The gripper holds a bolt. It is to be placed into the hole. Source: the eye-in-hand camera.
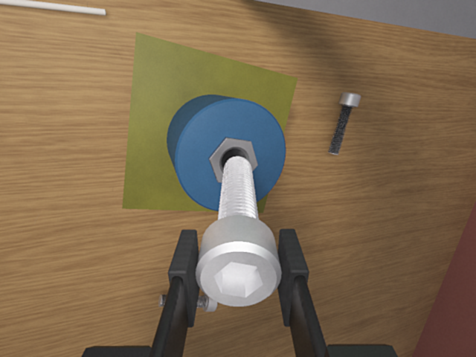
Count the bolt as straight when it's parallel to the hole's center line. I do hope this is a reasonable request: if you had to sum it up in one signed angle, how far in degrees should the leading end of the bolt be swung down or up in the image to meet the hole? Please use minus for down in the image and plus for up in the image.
-4°
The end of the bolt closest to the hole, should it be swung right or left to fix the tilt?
It should be swung left.
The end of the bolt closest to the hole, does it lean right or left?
It leans right.
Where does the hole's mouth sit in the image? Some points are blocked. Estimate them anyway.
(234, 162)
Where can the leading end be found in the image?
(237, 168)
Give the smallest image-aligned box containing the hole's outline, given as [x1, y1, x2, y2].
[221, 149, 247, 174]
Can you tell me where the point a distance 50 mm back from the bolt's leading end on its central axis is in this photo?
(238, 205)
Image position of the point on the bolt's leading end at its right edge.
(250, 169)
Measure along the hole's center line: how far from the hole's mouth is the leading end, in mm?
19 mm
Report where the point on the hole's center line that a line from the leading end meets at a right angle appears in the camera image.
(243, 169)
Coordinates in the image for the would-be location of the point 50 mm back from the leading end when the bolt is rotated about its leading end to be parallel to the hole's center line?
(268, 197)
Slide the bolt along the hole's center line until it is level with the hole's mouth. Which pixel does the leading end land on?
(229, 161)
